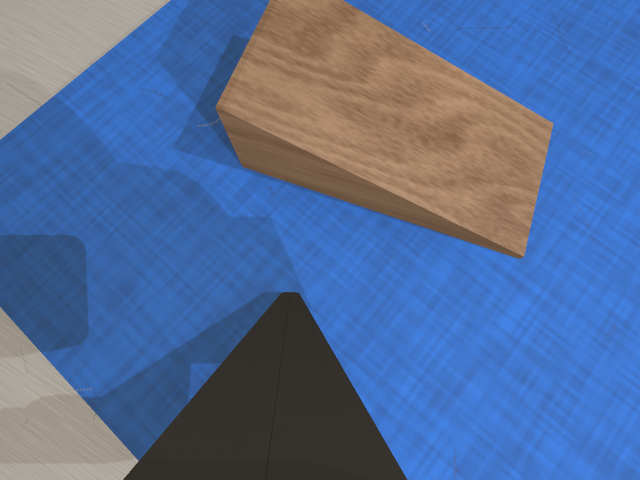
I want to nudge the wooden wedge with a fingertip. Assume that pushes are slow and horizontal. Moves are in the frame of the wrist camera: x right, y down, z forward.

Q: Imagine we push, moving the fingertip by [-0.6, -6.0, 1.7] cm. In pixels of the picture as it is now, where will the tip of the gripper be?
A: [277, 115]

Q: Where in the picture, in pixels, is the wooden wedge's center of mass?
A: [363, 116]

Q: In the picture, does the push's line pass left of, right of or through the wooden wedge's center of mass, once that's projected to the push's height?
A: Left of it

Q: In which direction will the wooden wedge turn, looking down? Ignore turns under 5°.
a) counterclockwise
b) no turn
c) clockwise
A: c
